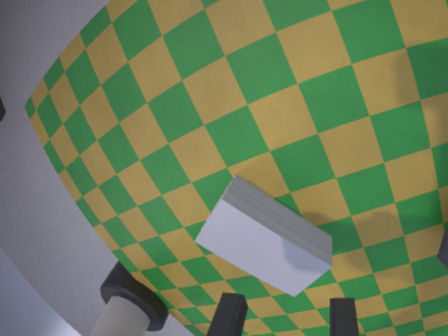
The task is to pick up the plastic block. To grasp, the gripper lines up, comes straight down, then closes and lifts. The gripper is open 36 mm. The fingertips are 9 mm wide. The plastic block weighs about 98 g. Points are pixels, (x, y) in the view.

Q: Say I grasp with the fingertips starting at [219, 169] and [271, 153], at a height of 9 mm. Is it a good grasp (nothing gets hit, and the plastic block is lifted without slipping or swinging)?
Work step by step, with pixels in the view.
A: Way in: clear.
Between the pads: nothing. They close 5 mm to the side of it.
Answer: No.
